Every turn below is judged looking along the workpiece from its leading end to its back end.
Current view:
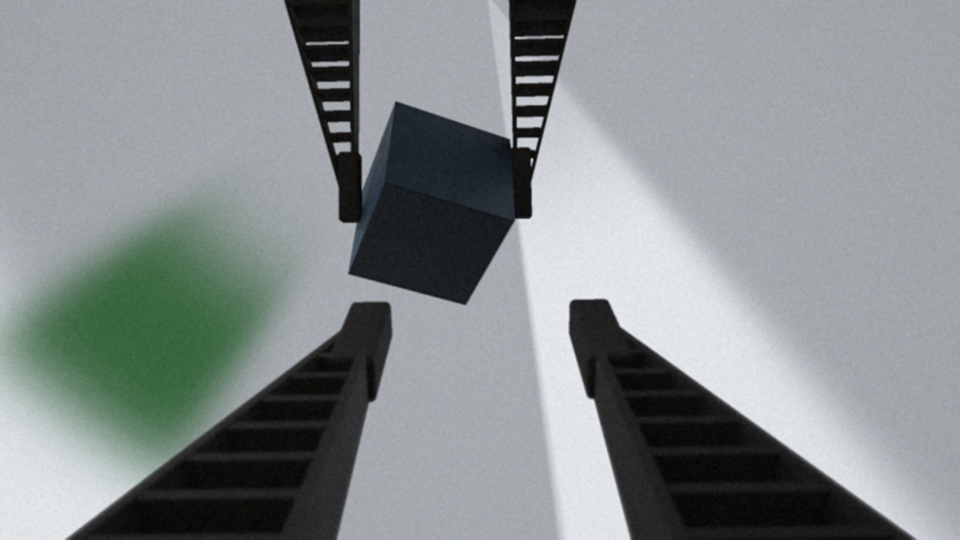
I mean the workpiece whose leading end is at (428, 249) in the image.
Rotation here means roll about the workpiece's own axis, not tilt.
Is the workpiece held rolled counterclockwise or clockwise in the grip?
Clockwise
